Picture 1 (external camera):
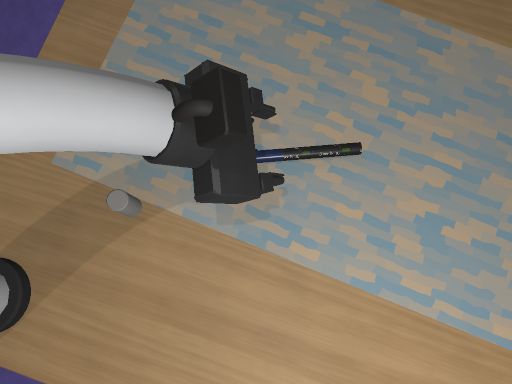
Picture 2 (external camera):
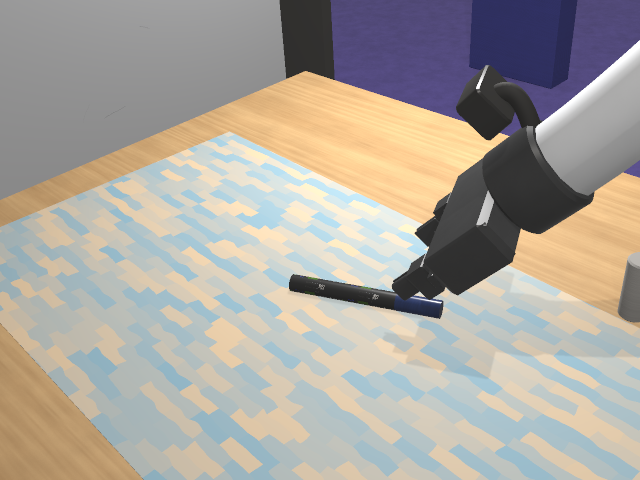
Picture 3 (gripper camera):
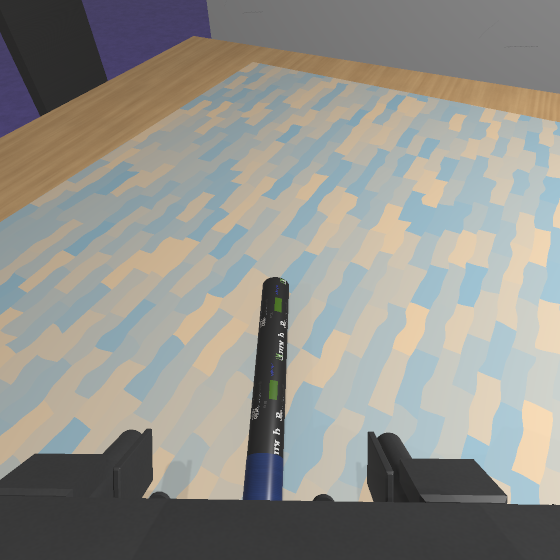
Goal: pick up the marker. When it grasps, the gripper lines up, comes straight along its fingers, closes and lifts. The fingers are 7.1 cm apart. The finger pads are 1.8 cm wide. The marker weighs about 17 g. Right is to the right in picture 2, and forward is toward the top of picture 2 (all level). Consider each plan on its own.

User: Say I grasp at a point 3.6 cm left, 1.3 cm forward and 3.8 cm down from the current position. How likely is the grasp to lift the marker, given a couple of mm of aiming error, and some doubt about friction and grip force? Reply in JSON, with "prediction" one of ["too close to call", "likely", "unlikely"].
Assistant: {"prediction": "likely"}

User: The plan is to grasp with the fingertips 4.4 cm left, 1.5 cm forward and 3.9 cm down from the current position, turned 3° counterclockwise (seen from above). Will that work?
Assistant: Yes

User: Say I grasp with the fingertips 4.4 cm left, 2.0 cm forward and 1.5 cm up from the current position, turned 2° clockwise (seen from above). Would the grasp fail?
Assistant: Yes.
